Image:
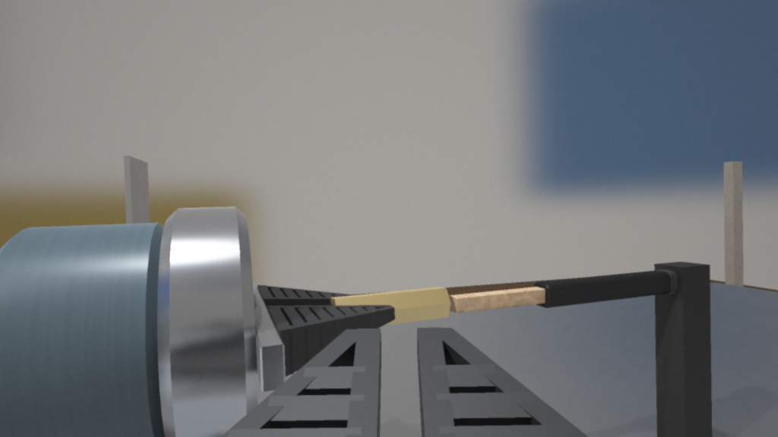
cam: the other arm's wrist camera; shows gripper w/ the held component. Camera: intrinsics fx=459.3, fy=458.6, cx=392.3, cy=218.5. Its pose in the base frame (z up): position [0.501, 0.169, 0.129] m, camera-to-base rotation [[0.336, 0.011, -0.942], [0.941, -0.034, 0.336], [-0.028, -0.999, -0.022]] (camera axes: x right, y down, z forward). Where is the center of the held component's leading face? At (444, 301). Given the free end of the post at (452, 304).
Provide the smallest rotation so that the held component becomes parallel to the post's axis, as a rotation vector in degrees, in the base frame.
[0, 0, -1]

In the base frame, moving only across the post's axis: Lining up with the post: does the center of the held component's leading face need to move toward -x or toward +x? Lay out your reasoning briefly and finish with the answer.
Move toward the bottom of the picture ≈ 1.4 mm, along [0.23, 0.00, -0.97]
Move further from the camera ≈ -2.2 mm, along [-0.97, 0.00, -0.23]
x: 1.4 × 0.23 + -2.2 × -0.97 = 2.5 mm
Answer: +x

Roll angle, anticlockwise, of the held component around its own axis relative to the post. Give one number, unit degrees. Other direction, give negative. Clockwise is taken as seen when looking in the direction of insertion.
5

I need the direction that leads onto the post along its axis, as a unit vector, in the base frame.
[0.00, 1.00, 0.00]

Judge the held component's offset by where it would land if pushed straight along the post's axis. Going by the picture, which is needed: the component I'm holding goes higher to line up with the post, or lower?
lower

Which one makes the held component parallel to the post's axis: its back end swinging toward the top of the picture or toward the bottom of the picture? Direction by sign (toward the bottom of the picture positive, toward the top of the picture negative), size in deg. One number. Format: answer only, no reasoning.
0

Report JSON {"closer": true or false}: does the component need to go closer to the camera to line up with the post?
{"closer": true}
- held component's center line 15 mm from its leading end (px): (410, 305)
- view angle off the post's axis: 64°
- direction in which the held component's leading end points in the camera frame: [0.94, -0.04, 0.35]
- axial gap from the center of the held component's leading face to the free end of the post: 2.6 mm
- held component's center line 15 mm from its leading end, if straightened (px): (410, 305)
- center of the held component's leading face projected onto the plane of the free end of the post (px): (449, 301)
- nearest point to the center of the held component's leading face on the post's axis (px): (446, 304)
